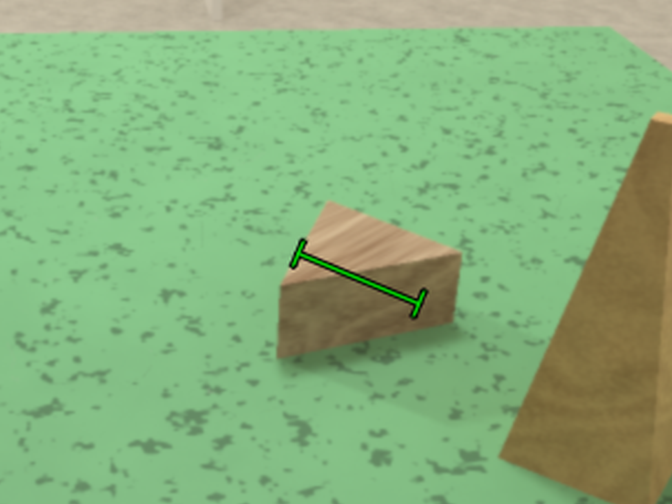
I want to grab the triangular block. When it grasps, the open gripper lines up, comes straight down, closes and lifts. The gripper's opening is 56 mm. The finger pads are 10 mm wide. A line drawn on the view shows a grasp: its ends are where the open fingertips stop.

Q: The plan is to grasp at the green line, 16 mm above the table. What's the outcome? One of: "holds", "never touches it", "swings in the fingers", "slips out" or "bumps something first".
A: holds
